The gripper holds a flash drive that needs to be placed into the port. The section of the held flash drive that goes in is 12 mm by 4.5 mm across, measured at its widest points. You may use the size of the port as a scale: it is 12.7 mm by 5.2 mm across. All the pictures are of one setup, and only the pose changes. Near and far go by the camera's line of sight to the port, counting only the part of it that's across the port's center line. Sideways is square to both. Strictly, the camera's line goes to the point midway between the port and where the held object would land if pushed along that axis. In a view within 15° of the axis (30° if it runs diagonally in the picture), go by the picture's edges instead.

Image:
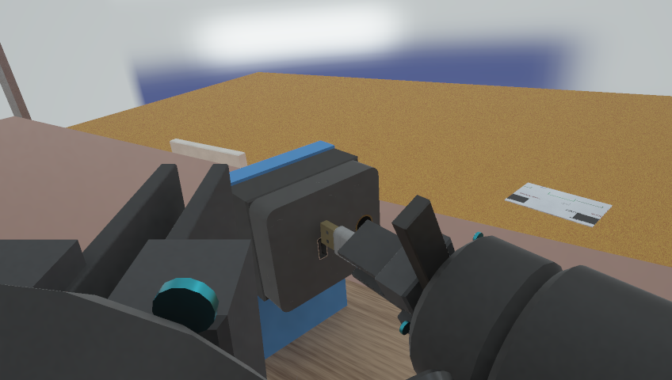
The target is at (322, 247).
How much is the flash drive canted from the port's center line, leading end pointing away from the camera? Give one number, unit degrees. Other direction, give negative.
0
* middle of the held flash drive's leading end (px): (323, 231)
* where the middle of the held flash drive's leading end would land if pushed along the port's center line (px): (320, 229)
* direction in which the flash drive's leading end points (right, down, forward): [-0.65, -0.29, 0.70]

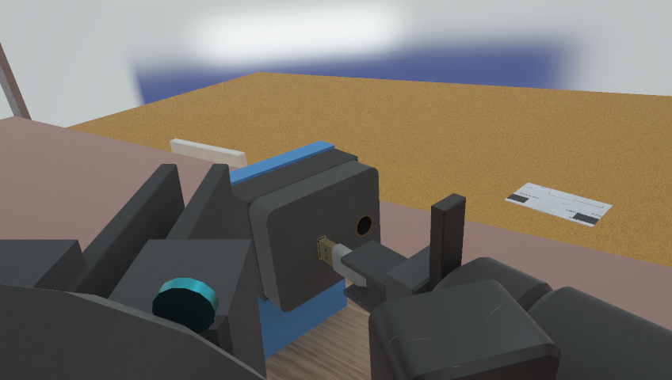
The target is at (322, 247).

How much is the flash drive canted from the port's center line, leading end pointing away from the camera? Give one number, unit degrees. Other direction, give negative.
0
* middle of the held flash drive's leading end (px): (322, 247)
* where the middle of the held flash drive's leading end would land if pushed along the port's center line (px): (322, 247)
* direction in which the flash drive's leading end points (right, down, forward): [-0.65, -0.29, 0.70]

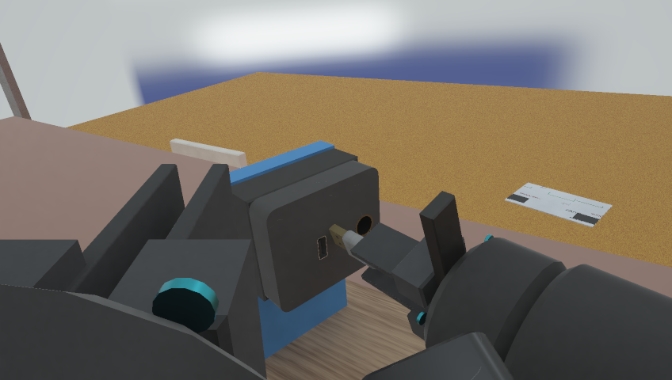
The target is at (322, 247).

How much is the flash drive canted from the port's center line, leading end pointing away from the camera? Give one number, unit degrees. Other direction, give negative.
0
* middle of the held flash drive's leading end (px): (334, 233)
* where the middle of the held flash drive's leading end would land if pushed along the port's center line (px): (333, 233)
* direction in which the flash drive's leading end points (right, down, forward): [-0.65, -0.30, 0.70]

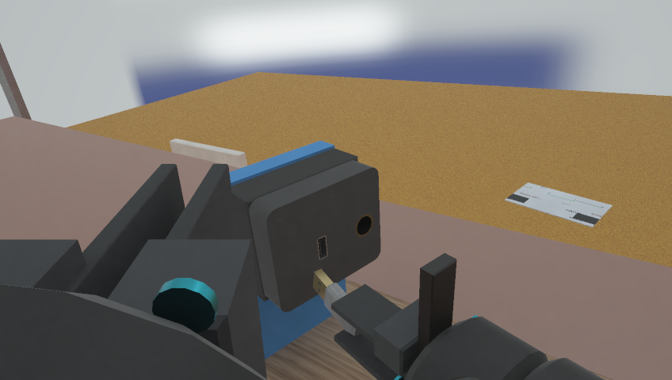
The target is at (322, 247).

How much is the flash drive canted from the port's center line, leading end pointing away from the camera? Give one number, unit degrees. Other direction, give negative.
-9
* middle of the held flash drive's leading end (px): (316, 277)
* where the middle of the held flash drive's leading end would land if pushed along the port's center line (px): (307, 271)
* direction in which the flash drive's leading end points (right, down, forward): [-0.58, -0.53, 0.61]

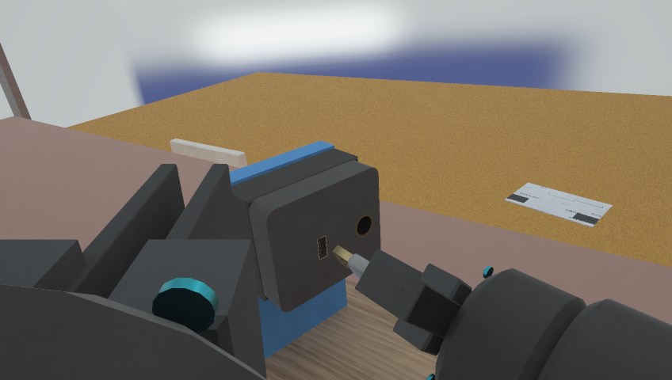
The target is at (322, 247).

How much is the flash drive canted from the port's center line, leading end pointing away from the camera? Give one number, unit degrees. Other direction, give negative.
-5
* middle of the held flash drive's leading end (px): (338, 253)
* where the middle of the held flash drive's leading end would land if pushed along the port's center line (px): (324, 245)
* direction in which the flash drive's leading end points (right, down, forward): [-0.68, -0.35, 0.64]

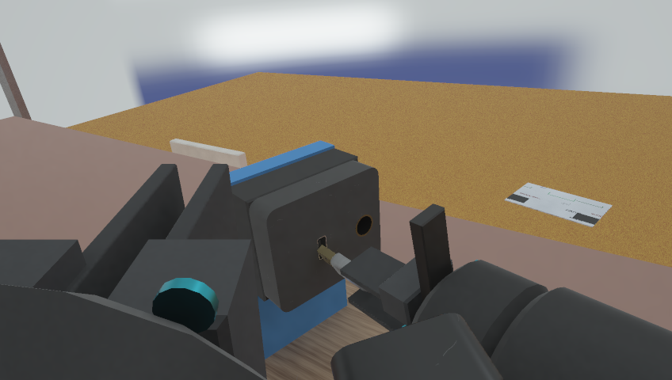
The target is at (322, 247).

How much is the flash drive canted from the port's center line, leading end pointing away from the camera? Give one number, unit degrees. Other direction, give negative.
-4
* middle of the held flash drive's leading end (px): (323, 253)
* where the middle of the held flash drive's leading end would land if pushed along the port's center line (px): (322, 252)
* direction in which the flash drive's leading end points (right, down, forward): [-0.67, -0.34, 0.66]

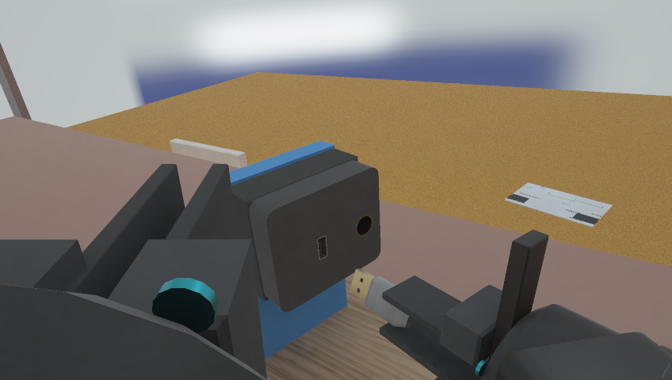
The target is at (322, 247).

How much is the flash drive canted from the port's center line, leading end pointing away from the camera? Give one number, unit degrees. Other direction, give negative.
0
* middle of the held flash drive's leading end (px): (355, 279)
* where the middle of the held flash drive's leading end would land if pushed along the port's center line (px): (319, 256)
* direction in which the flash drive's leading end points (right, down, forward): [-0.65, -0.29, 0.70]

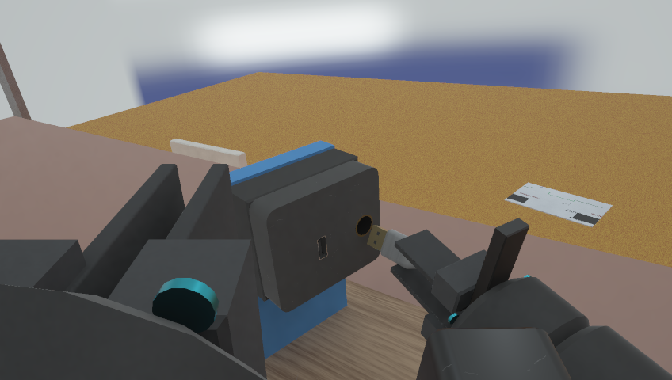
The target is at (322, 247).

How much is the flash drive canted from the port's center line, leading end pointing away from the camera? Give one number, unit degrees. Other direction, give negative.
1
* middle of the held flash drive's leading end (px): (372, 234)
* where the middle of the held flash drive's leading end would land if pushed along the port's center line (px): (366, 231)
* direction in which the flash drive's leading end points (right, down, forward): [-0.64, -0.28, 0.71]
